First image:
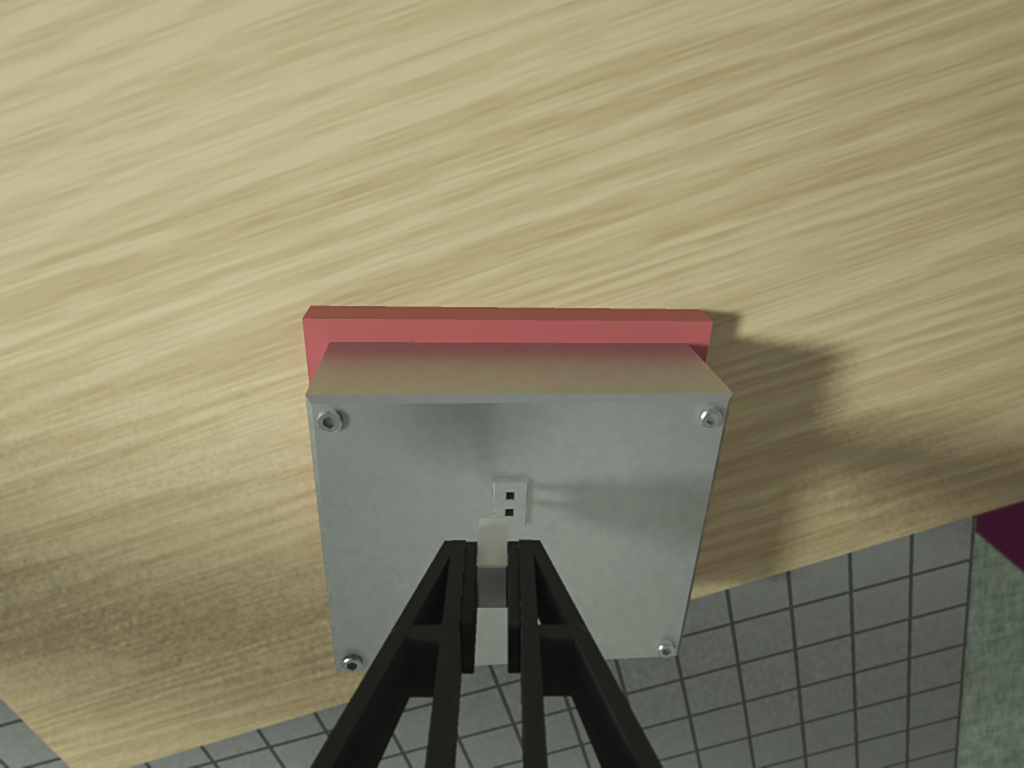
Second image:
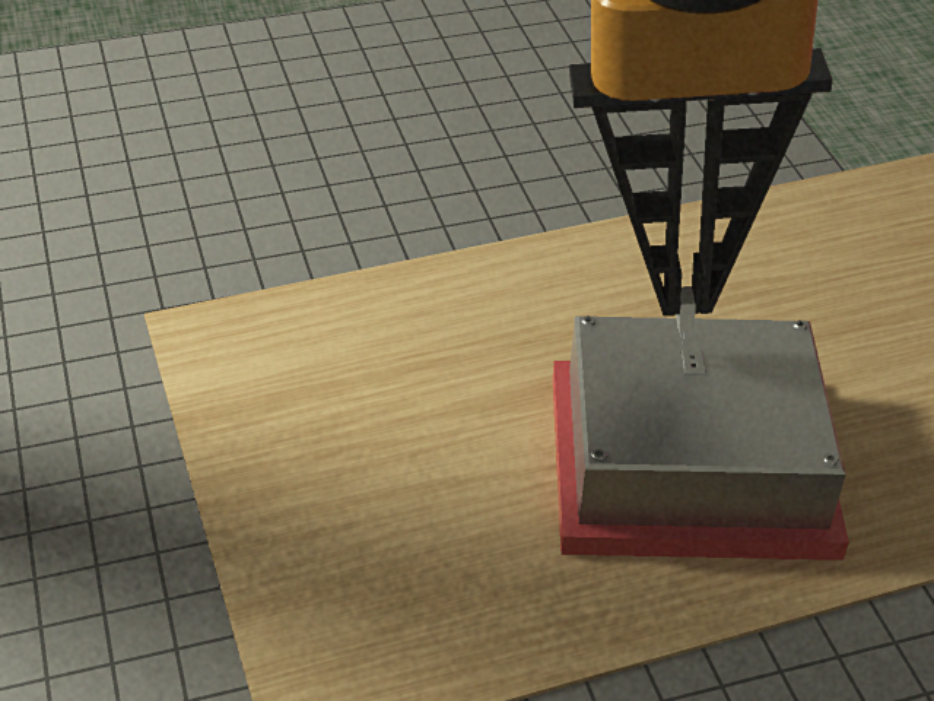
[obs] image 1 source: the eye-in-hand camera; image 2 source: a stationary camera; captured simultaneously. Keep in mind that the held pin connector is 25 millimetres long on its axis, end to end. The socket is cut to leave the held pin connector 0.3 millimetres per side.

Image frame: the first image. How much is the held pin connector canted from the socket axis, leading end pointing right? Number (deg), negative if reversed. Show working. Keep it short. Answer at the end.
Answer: Leading end at [493, 512]
20 mm back along its center line: [492, 569]
If it were straight, that would be at [500, 570]
The difference has a component of 7.5 px left
At about 4.79 px/mm, that's 7.5 / 4.79 = 1.6 mm
Its back end leans asin(1.6 / 20) = 5° that way, so its leading end points right
Final answer: 5
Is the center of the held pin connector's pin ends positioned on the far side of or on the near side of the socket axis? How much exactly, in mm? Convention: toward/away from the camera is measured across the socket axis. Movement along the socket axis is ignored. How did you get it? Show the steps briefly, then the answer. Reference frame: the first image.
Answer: The first image: leading end at [493, 512], socket at [510, 504]
The second image: leading end at [683, 340], socket at [693, 360]
Let g be the gap along the axis, d the offset away from the first image's camera, and s the offset to the right in the first image
s ≈ -4.2 mm
In the first image it looks 1.1 mm out along the axis: 0.59 g + 0.81 d + 0.02 s = 1.1
In the second image it looks 7.5 mm out along the axis: 0.73 g - 0.64 d + 0.24 s = 7.5
Solving: g = 7.9 mm, d = -4.3 mm
Final answer: 4.3 mm to the near side
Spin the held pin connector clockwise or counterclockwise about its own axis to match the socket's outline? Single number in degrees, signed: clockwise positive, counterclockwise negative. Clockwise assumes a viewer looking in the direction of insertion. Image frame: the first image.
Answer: 2
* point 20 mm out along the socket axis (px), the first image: [518, 558]
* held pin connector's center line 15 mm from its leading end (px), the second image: [685, 314]
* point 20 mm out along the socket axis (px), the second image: [699, 325]
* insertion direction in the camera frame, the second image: [-0.02, 0.72, 0.70]
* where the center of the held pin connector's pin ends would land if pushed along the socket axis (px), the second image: [681, 354]
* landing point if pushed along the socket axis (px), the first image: [491, 493]
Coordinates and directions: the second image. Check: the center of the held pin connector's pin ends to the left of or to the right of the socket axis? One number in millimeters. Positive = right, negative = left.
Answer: -5.4
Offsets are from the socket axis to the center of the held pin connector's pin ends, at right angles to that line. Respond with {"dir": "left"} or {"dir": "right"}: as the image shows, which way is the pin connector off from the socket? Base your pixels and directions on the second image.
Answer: {"dir": "left"}
